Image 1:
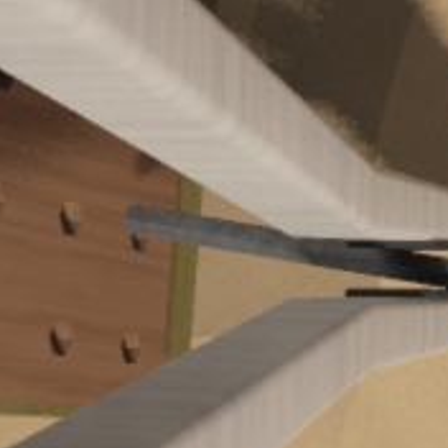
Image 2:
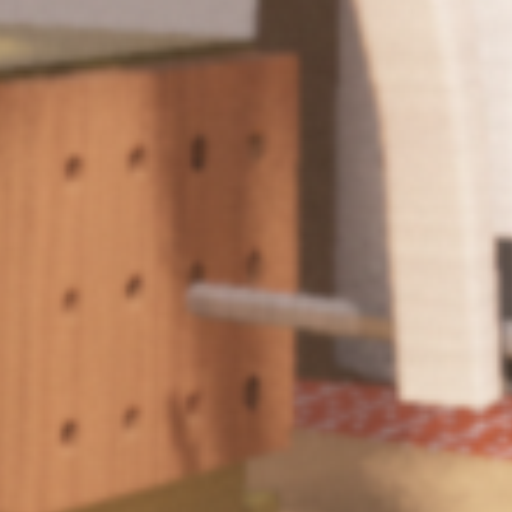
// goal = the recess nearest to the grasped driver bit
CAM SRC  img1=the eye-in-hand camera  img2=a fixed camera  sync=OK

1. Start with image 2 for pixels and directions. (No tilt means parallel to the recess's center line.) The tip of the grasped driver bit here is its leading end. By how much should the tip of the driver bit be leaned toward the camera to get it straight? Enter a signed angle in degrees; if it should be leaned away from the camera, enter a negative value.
8°
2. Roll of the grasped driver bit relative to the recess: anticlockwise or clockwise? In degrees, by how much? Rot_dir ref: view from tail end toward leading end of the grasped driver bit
Can't tell exactly from this view: somewhere between 5° clockwise and 24° anticlockwise. A closer look or another angle would help.
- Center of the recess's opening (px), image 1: x=71, y=218
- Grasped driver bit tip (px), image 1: x=131, y=218
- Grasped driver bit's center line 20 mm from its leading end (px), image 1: x=292, y=246
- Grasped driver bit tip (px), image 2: x=194, y=300
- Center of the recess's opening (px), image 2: x=135, y=292
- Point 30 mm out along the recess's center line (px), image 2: x=380, y=315
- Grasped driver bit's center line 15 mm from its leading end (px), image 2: x=306, y=313
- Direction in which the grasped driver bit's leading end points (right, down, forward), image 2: [-0.79, 0.00, 0.61]
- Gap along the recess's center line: 0.0074 m
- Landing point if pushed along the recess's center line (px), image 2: x=135, y=294
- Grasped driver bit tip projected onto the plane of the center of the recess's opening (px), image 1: x=72, y=217
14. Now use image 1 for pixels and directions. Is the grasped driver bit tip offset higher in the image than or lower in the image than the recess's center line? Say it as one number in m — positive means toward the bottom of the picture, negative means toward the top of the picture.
0.0000
